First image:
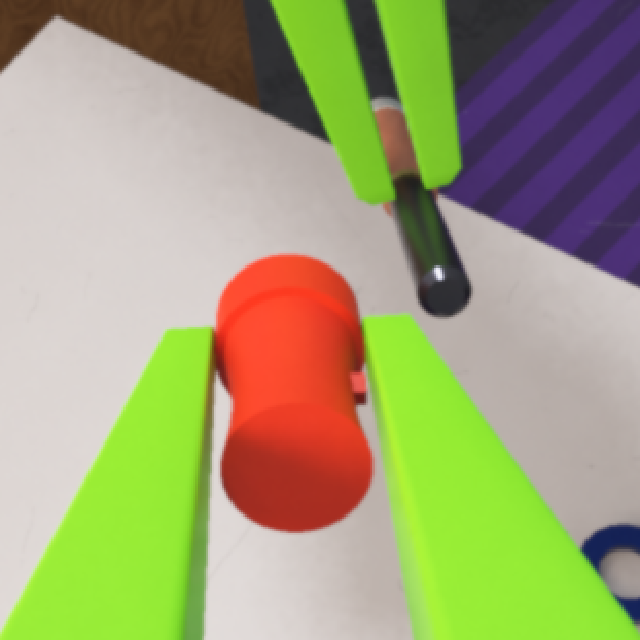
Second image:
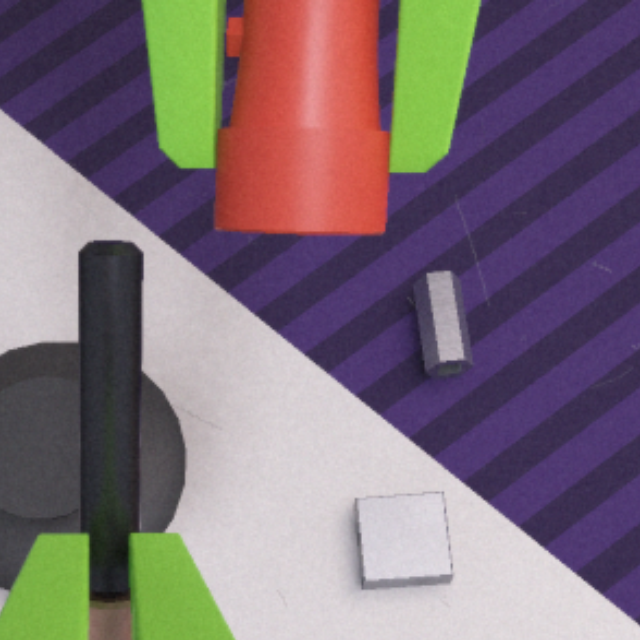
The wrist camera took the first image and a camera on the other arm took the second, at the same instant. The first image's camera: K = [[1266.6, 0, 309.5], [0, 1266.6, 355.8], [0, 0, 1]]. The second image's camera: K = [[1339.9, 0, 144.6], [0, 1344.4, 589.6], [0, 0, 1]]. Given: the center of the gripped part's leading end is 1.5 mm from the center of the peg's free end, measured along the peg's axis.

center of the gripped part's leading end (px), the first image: (287, 318)
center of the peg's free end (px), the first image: (445, 295)
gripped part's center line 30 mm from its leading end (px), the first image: (296, 452)
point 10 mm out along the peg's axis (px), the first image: (457, 329)
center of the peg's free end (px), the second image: (110, 242)
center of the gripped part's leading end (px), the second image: (298, 231)
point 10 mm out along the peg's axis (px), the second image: (111, 139)
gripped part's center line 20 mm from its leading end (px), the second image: (310, 16)
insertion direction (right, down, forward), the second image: [-0.01, 0.94, 0.33]
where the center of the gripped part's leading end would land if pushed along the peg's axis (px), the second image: (298, 247)
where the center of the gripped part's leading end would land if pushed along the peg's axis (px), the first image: (287, 313)
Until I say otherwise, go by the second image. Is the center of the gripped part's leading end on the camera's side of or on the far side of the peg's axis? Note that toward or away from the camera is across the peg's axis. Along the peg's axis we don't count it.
camera's side
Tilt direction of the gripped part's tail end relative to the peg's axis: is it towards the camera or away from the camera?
away
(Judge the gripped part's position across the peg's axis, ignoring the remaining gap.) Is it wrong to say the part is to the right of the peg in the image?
No
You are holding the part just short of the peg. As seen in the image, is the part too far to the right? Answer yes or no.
Yes
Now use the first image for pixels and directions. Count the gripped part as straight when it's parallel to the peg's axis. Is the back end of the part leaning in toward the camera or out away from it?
away
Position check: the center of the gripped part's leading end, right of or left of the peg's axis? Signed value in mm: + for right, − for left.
-19.1
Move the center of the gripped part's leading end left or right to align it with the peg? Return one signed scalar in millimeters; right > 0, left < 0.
19.1
